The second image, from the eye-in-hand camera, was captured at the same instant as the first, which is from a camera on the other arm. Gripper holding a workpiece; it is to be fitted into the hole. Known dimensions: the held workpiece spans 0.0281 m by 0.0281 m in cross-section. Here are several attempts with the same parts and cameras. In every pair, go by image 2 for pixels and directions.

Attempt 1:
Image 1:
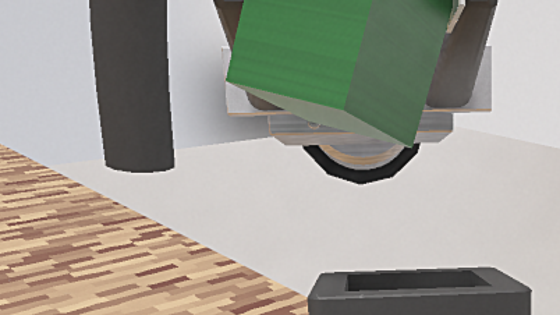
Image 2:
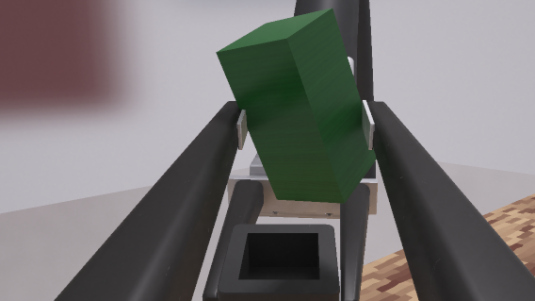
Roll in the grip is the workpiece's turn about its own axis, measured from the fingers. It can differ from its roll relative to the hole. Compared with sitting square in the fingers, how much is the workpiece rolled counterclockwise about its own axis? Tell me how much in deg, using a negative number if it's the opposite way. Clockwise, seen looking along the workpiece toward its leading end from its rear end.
-31

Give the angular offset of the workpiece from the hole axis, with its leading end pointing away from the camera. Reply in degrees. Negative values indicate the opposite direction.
+1

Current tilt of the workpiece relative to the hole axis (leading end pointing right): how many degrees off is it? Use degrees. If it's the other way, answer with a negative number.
+19

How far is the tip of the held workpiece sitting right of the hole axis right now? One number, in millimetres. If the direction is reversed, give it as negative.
+17.5

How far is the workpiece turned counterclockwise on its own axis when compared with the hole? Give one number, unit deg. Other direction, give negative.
-32

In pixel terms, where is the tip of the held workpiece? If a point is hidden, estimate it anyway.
(328, 178)

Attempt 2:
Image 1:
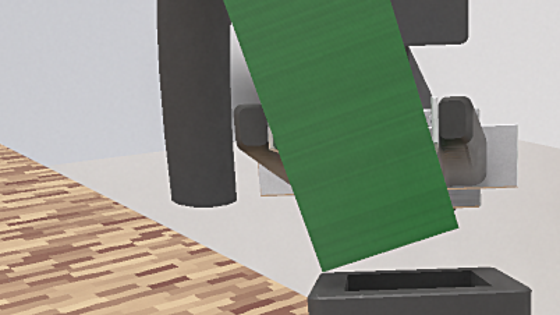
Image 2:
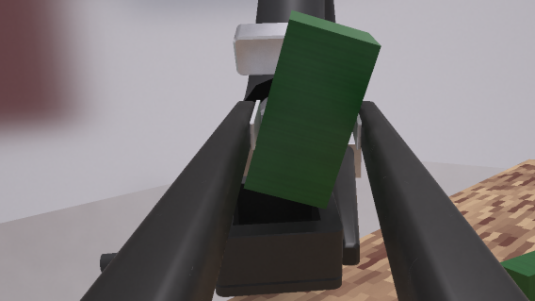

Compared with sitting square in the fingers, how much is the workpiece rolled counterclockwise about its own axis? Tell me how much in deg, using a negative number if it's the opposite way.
0

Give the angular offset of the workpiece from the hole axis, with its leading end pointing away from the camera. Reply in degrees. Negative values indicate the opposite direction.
-1

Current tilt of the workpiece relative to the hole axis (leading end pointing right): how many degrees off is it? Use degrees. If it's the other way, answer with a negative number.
-17

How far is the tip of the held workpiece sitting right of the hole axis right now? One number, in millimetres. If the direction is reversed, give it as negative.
+4.1

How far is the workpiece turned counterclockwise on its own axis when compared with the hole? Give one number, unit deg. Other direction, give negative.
-5

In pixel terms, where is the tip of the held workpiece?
(286, 180)

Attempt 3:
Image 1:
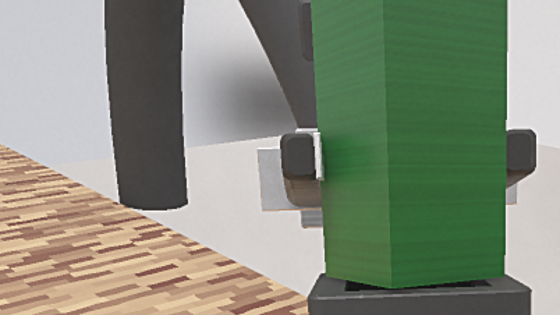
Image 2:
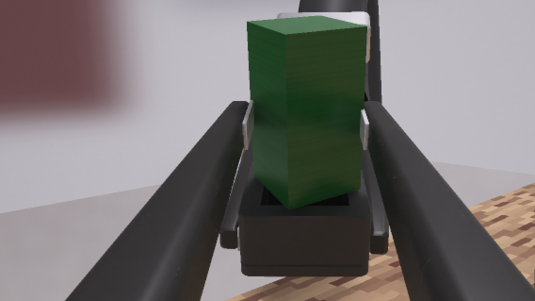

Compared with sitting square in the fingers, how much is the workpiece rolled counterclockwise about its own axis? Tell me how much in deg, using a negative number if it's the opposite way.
+29

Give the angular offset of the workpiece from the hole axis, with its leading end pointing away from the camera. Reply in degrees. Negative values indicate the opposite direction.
0

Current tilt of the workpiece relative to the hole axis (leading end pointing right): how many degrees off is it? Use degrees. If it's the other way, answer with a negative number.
0

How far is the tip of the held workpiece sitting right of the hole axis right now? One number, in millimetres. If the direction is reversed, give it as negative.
+0.2

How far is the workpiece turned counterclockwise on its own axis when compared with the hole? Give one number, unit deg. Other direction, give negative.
+29

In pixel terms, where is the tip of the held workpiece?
(305, 182)

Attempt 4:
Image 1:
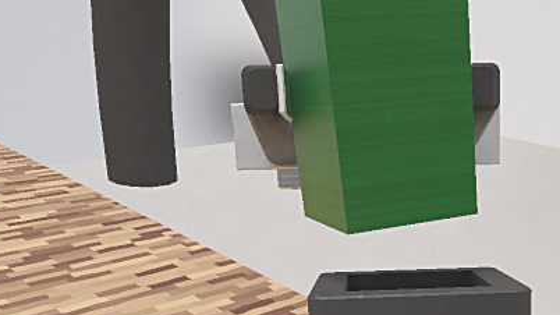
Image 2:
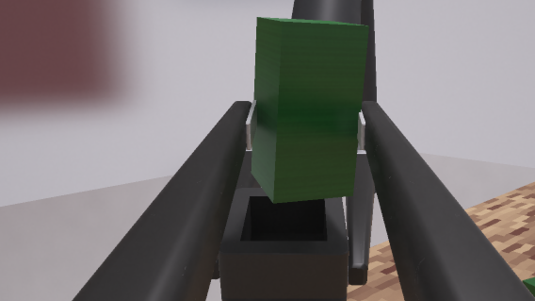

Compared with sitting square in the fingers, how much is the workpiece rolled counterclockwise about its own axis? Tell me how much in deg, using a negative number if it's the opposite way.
+21

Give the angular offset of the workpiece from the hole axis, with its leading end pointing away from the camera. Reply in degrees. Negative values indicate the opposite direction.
-7

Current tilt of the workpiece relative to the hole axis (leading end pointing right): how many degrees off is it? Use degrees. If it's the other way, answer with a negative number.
-4

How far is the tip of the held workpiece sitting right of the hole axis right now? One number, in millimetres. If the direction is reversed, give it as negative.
+5.2

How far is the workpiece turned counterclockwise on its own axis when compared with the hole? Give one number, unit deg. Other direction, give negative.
+20

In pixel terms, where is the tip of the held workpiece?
(299, 183)

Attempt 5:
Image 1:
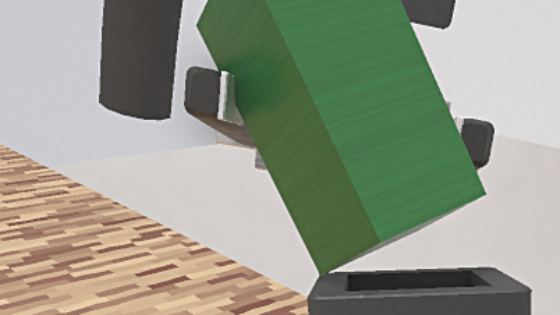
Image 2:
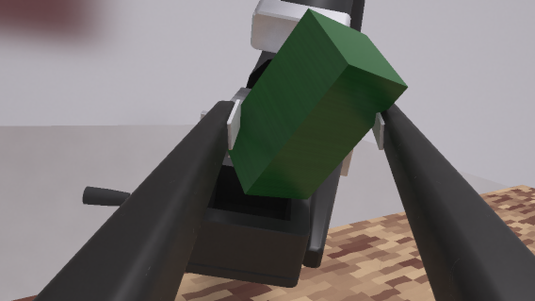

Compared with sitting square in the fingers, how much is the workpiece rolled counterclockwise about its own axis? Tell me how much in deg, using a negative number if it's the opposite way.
+28

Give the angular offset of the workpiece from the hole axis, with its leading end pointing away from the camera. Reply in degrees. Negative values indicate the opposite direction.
+7

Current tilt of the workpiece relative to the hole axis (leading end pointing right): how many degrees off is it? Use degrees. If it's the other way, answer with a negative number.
-23

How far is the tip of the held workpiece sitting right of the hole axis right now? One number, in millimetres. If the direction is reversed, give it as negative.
+2.7

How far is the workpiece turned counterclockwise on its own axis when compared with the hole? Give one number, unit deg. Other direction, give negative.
+32

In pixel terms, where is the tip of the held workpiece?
(264, 166)
